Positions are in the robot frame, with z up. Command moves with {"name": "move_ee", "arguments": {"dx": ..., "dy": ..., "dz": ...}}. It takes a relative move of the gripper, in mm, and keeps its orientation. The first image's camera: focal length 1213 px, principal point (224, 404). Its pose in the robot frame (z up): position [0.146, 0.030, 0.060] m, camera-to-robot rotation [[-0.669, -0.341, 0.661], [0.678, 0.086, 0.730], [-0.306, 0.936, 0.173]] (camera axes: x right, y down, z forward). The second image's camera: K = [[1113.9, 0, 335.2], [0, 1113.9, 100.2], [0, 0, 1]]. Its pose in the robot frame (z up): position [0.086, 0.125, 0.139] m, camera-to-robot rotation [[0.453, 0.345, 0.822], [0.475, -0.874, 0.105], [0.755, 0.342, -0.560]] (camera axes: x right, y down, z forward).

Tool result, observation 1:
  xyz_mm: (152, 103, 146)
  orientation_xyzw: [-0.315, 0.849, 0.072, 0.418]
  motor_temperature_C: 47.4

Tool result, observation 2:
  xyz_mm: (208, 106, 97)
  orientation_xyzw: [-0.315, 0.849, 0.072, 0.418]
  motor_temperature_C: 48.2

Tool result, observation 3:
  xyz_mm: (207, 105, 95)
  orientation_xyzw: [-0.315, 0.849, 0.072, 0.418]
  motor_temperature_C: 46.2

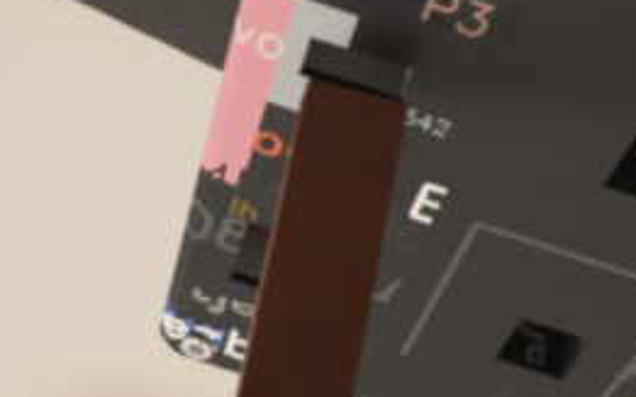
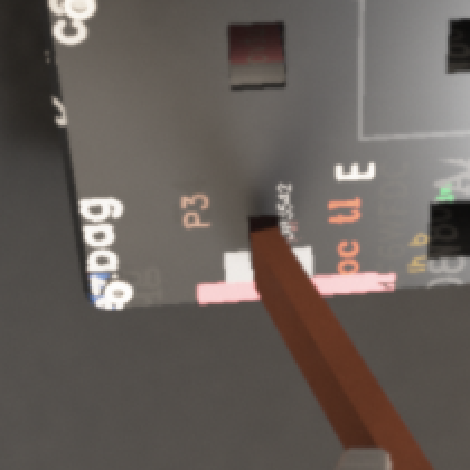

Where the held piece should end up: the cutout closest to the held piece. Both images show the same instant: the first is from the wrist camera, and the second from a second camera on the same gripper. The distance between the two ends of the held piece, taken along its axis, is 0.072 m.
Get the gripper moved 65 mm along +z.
{"name": "move_ee", "arguments": {"dx": 0, "dy": 0, "dz": 65}}

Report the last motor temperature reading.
46.2 C

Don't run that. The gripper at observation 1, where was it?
(152, 103, 146)
